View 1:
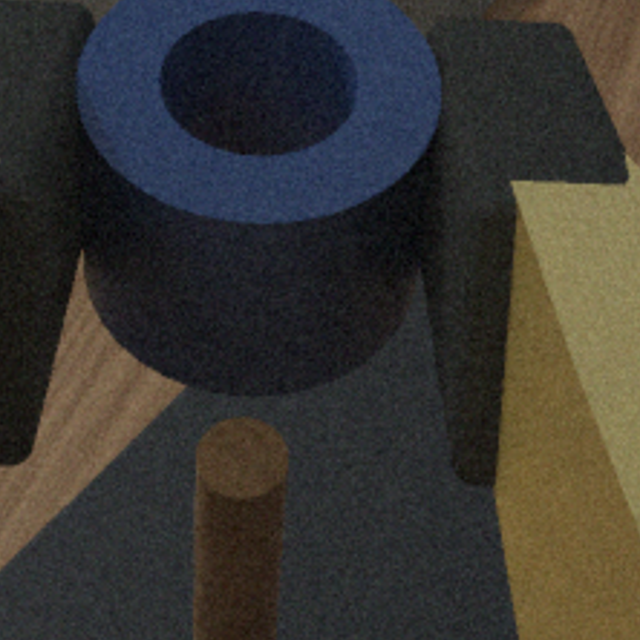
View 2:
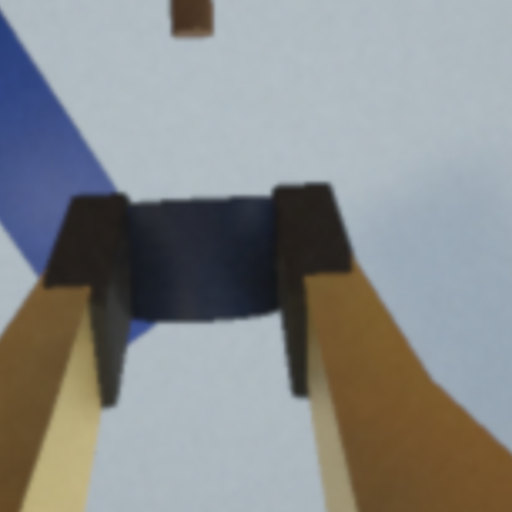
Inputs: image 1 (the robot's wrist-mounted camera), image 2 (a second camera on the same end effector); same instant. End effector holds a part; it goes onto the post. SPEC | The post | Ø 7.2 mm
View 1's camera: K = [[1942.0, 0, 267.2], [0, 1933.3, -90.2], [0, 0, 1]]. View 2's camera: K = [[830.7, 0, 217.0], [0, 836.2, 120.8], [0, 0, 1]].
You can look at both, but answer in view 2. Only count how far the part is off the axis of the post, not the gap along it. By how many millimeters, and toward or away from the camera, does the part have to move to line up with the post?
1.6 mm away from the camera.
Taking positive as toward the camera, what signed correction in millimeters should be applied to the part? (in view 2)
-1.6 mm
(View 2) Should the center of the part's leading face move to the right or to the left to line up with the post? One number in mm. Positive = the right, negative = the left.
0.0
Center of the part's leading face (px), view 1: (250,258)
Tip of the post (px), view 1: (242,457)
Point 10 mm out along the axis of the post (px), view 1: (245,381)
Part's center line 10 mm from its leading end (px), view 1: (255,161)
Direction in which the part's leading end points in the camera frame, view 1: [-0.04, 0.75, 0.66]
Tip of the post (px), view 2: (192,34)
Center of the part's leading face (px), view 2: (200,199)
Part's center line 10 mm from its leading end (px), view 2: (203,264)
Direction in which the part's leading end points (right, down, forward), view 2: [-0.05, -0.99, 0.12]
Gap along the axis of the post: 26.5 mm
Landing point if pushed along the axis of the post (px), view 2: (192,32)
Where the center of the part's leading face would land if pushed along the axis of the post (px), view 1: (241,475)
